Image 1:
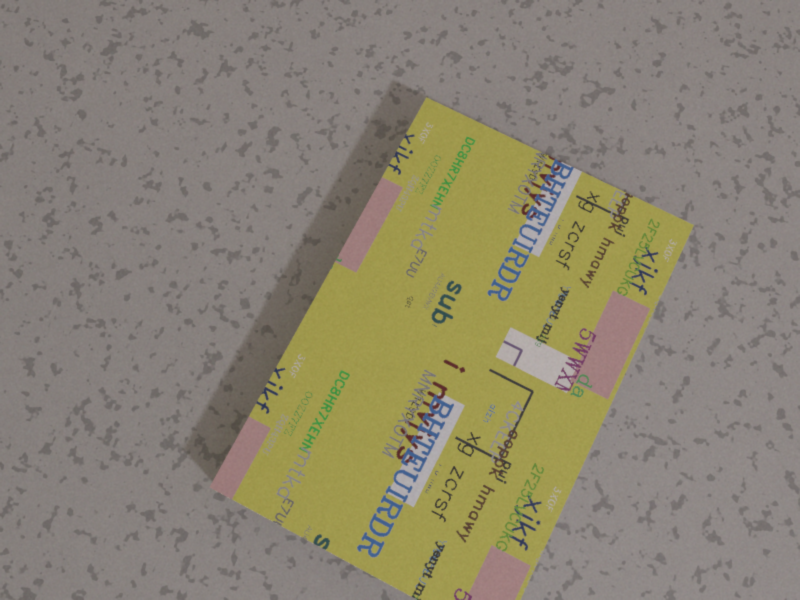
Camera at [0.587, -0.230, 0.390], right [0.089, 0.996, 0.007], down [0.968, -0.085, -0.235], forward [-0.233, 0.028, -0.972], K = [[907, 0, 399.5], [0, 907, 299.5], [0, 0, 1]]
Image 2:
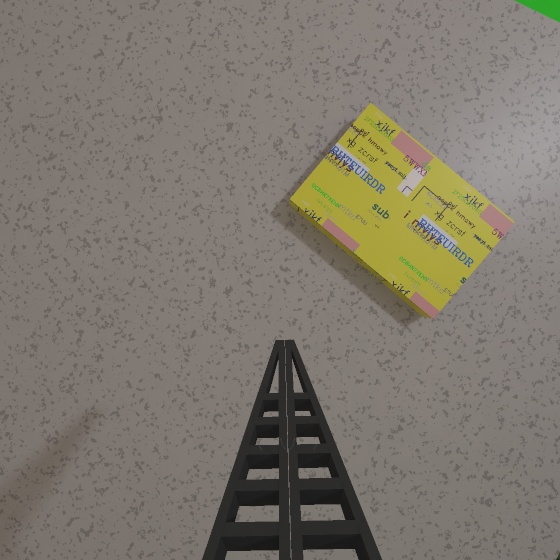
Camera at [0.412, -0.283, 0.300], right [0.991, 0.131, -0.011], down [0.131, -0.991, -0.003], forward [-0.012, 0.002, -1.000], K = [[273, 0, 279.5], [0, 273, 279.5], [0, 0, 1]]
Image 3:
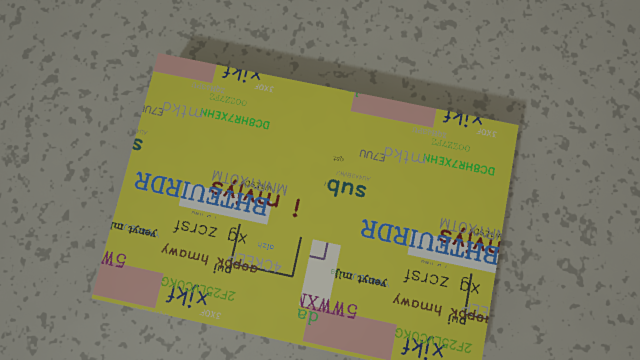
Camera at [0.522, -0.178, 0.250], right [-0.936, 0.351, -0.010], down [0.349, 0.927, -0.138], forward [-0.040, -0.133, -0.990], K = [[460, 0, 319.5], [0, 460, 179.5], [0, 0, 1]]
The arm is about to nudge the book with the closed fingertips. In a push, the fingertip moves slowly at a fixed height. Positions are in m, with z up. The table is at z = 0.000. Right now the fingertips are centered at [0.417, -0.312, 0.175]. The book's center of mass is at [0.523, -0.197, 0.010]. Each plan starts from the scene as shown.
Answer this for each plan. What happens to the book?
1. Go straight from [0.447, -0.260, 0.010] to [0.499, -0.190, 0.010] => It slides, and turns clockwise by about 15° (seen from above).
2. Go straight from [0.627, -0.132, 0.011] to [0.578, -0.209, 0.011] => It slides, and turns clockwise by about 20° (seen from above).
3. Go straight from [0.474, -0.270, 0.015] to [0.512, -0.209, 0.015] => It slides along with almost no turn.
